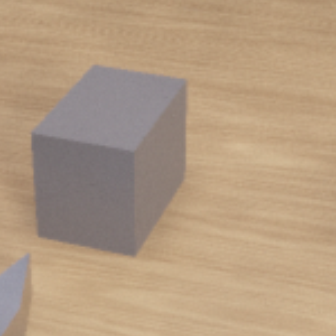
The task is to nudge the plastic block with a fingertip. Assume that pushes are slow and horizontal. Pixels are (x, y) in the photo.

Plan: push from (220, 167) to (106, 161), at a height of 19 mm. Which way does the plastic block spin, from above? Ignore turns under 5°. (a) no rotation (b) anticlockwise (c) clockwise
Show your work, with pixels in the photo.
In the photo, it goes mostly left.
The center of mass is at (113, 157). Projected to the push's height, it's at (113, 172).
The push's line passes above the center of mass.
Pushing left, above the center of mass, turns it counterclockwise.
Answer: b
